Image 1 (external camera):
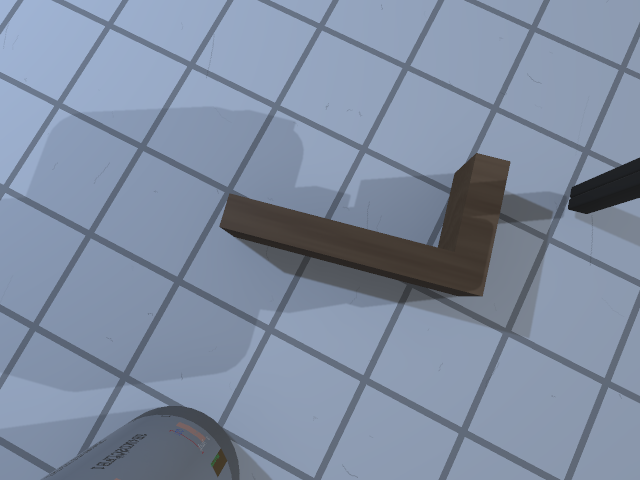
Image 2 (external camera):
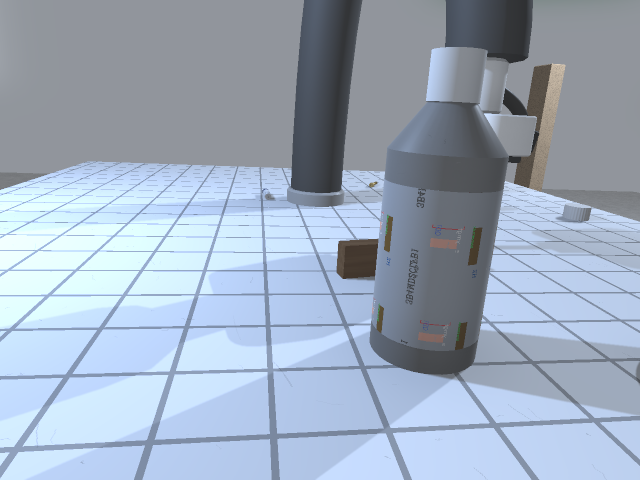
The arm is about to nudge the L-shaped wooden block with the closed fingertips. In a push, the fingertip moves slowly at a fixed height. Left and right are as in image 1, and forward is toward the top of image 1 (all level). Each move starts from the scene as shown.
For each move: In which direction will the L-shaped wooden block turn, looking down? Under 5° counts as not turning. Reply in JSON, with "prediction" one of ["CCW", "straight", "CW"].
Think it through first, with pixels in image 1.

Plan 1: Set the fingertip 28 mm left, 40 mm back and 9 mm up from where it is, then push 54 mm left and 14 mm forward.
Center of mass: [385, 238]
Path: [537, 280] to [420, 250]
Looking along the push, its line passes 1 mm left of the center of mass.
That leaves almost no lever to turn it.
Answer: {"prediction": "straight"}

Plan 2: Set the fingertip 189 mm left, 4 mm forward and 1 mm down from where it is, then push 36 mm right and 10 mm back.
Center of mass: [385, 238]
Path: [202, 194] to [273, 212]
The line of the push goes through the center of mass.
That leaves almost no lever to turn it.
Answer: {"prediction": "straight"}

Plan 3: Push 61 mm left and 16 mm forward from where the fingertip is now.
Center of mass: [385, 238]
Path: [579, 200] to [455, 169]
Looking along the push, its line passes 45 mm right of the center of mass.
Pushing on the right turns it counterclockwise.
Answer: {"prediction": "CCW"}

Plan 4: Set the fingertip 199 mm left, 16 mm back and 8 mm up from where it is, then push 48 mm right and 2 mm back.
Center of mass: [385, 238]
Path: [172, 229] to [272, 232]
Looking along the push, its line passes 1 mm left of the center of mass.
That leaves almost no lever to turn it.
Answer: {"prediction": "straight"}

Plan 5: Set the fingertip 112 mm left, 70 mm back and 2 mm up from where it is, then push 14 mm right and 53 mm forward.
Center of mass: [385, 238]
Path: [356, 344] to [383, 233]
The line of the push goes through the center of mass.
That leaves almost no lever to turn it.
Answer: {"prediction": "straight"}
